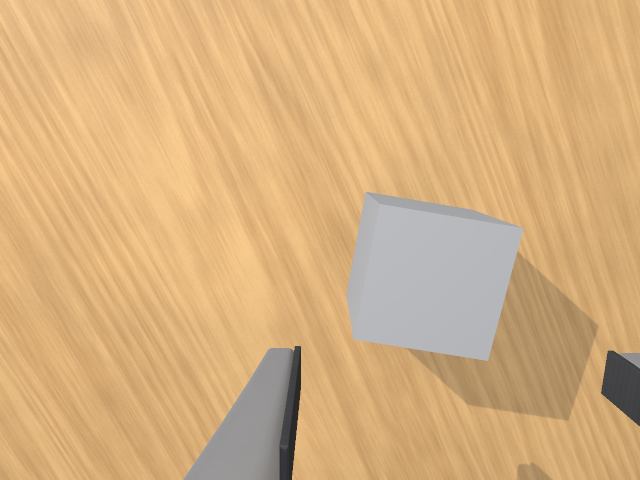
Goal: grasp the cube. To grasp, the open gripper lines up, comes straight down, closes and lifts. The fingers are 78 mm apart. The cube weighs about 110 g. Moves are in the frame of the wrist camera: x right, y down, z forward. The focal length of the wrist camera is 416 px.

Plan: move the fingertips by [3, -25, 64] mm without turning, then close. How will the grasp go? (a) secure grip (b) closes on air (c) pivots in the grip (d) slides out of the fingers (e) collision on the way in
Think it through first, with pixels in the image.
Open fingertips: [315, 259] and [504, 261]
Their height above the table: 20 mm
Way in: clear.
The fingers overlap it by 29 mm from their tips.
Width at the pads: 50 mm
Once gripped, the pads press on it about 5° from head-on.
Weight: about 110 g
Center of mass: [420, 266], 2 mm horizontally from the middle of where it's gripped
The pads can hold that.
Answer: a

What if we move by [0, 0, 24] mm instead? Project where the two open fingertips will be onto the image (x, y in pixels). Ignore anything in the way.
[304, 344] and [552, 347]

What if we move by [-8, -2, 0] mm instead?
[272, 360] and [574, 364]
